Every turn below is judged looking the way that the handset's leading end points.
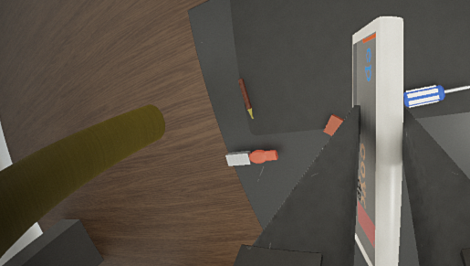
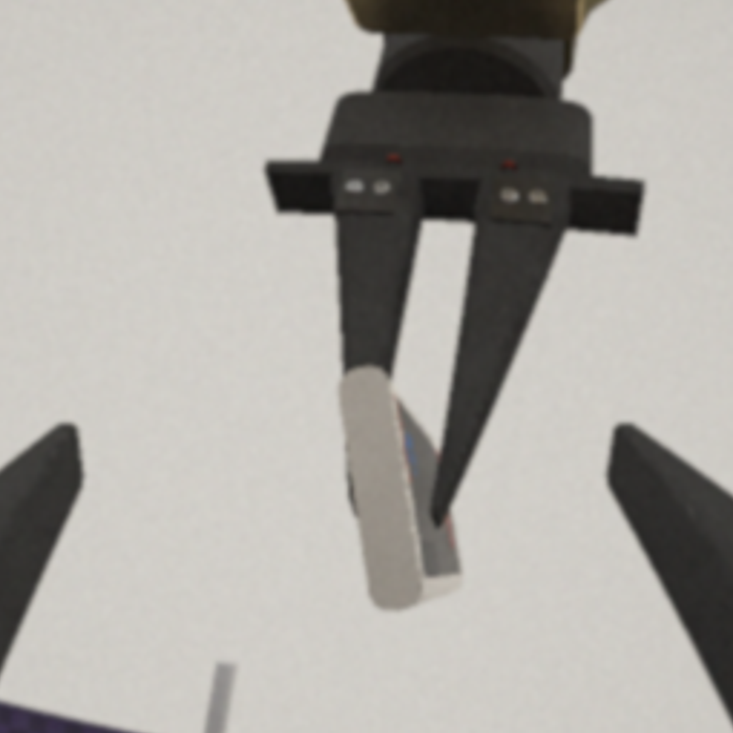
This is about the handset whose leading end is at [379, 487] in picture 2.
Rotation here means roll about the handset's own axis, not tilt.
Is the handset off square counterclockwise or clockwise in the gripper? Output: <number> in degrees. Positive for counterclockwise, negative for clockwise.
-17
